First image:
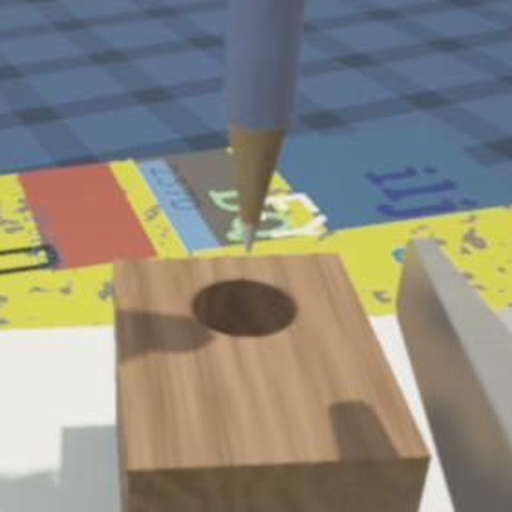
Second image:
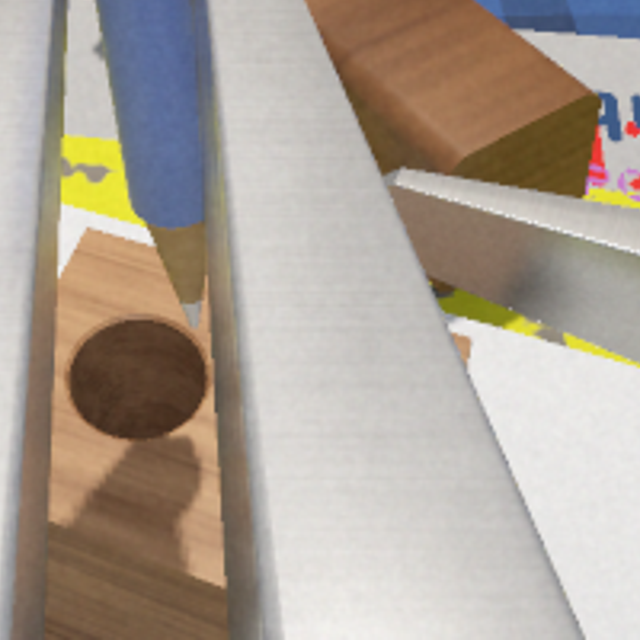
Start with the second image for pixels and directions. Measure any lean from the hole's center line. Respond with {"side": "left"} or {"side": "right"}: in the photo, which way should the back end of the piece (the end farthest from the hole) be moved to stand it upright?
{"side": "right"}

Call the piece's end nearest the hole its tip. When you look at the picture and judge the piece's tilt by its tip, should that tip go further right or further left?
The tip should go further left.

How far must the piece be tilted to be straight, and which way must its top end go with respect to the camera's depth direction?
3 degrees, top end toward the camera

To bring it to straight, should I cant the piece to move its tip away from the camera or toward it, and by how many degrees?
Tip away from the camera, 3°

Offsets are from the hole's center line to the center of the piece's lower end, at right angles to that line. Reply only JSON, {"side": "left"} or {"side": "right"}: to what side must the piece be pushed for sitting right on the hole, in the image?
{"side": "left"}

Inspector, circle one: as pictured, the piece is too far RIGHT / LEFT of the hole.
Right

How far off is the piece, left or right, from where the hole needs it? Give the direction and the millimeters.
7.2 mm right

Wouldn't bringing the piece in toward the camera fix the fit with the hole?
No
